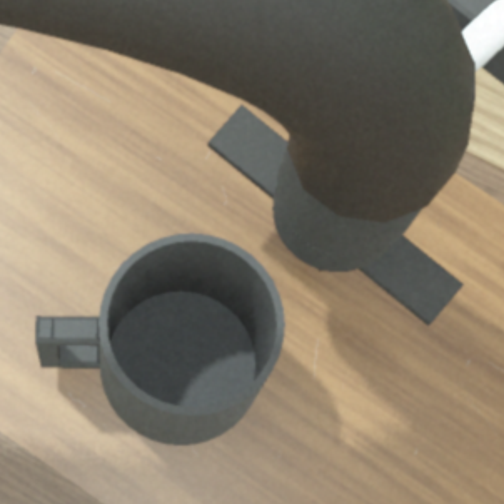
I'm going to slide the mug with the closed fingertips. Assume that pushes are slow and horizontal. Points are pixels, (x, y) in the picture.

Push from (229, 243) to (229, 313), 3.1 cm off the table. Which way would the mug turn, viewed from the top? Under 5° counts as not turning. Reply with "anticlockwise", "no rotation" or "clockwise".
clockwise
